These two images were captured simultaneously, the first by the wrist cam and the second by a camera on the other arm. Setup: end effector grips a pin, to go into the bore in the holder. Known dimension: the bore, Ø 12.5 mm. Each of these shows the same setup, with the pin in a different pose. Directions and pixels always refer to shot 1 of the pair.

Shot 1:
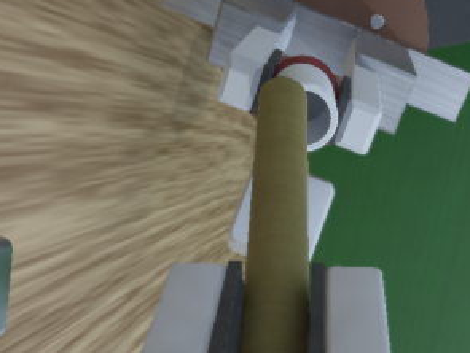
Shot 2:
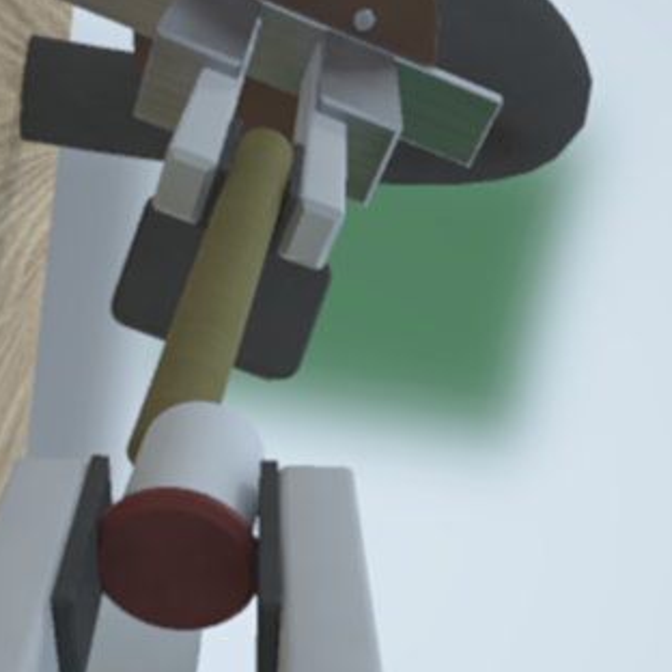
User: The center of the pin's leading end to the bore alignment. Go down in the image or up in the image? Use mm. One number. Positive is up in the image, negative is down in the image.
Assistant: -6
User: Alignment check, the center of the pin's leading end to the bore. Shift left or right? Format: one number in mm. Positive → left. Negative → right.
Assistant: -4
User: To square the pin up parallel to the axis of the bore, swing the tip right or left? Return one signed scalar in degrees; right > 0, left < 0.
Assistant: -1.1
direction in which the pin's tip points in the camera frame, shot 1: [-0.05, -0.74, 0.67]

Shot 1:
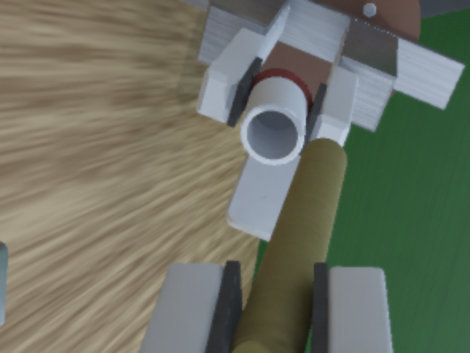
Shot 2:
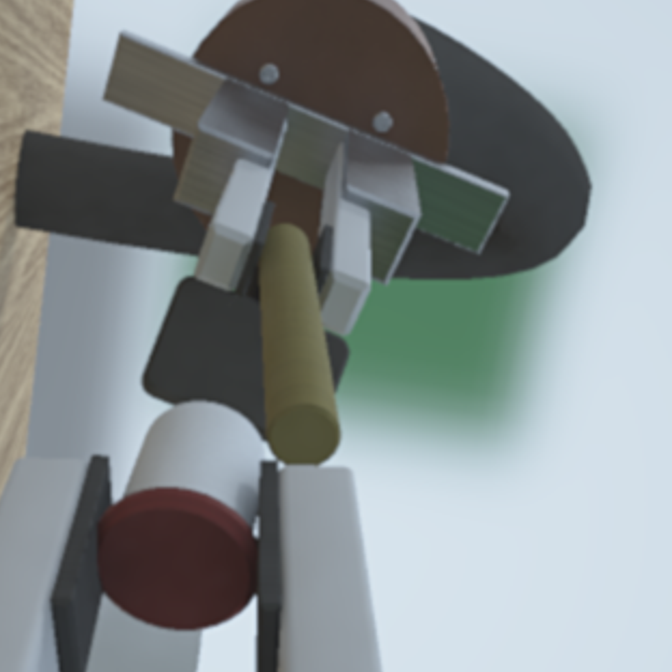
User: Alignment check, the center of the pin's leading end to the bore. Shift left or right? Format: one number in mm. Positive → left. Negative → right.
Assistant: 13
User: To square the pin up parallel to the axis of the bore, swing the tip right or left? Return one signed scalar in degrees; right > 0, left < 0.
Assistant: -5.8
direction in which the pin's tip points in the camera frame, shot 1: [0.08, -0.56, 0.83]

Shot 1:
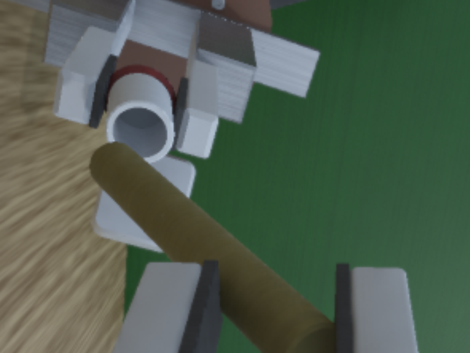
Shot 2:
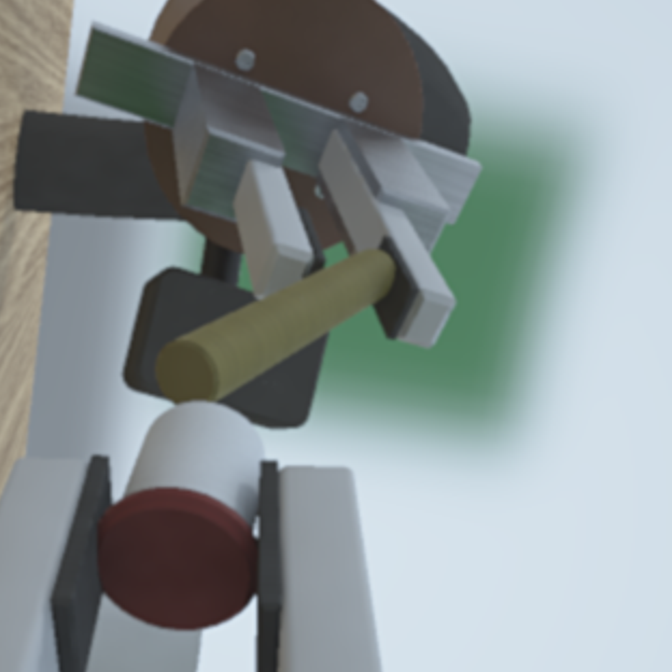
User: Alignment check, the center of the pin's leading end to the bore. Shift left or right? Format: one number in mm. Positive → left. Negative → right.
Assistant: -6
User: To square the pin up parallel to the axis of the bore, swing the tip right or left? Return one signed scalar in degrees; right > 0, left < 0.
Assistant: 22.1
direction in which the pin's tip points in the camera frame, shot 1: [-0.59, -0.49, 0.64]

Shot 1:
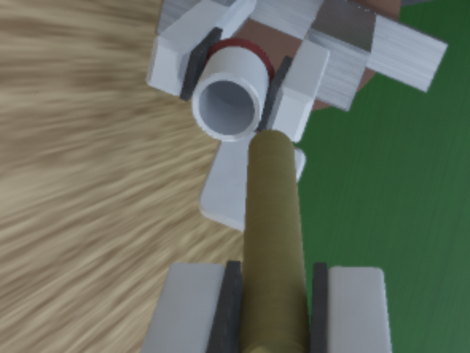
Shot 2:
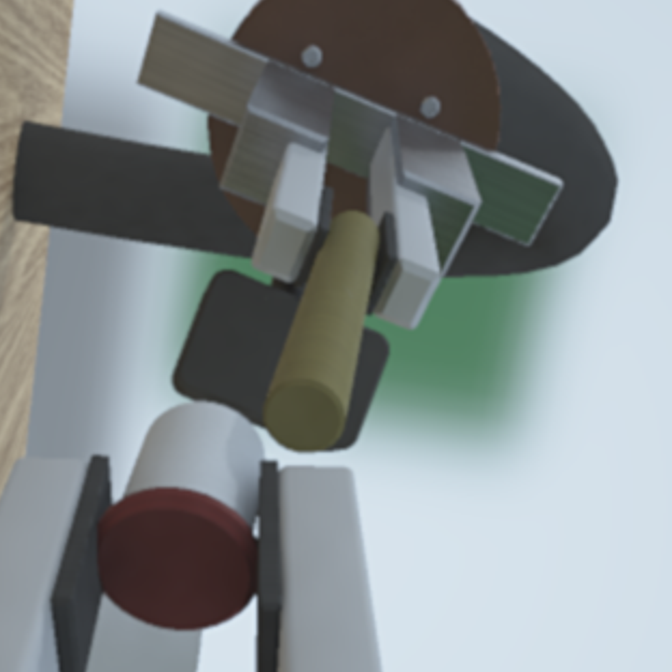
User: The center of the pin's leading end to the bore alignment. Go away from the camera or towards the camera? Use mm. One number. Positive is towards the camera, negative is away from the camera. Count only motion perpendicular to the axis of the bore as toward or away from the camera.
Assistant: 6
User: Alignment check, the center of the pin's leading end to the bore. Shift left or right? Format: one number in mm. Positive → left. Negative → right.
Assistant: 12
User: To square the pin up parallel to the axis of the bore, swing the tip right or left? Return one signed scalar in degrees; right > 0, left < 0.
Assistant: 4.2
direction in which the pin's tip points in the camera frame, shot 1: [-0.10, -0.58, 0.81]

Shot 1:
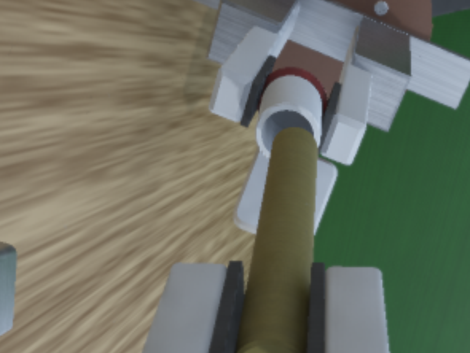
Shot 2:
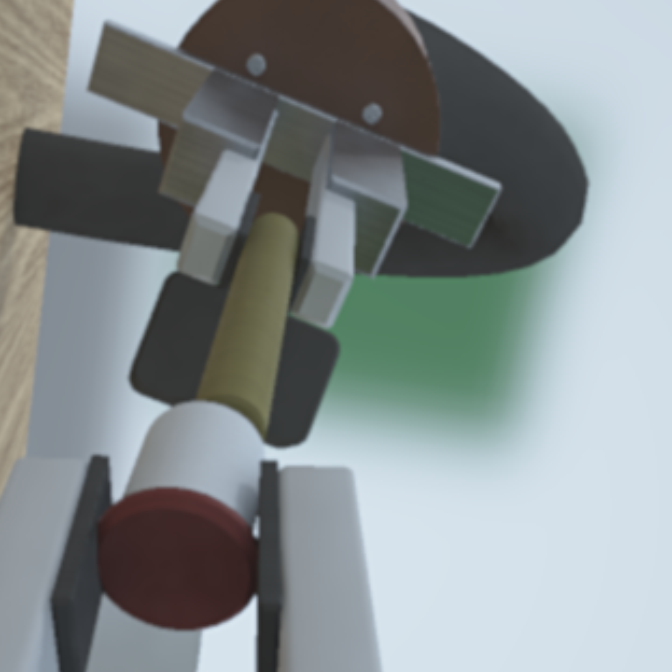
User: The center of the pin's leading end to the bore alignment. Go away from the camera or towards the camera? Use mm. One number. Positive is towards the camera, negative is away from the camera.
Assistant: -1
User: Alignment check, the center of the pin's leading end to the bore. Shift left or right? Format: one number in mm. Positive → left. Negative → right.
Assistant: 2
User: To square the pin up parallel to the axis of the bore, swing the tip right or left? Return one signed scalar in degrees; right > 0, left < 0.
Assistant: 0.0
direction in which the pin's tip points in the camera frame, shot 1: [-0.02, -0.59, 0.81]

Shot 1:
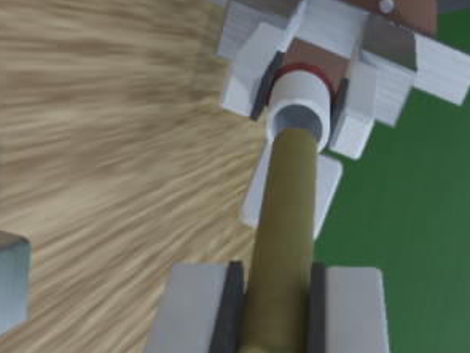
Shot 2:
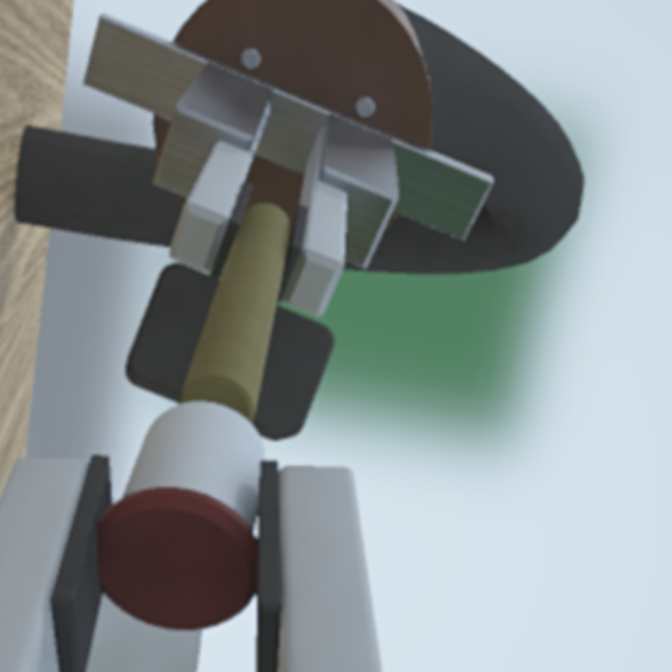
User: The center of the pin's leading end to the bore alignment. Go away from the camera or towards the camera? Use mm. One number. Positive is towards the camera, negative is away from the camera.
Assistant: 0
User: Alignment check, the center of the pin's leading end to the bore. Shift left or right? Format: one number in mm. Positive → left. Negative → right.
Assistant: 0
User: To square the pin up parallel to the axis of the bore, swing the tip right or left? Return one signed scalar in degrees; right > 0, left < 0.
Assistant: 0.0
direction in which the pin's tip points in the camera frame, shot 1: [-0.02, -0.59, 0.81]
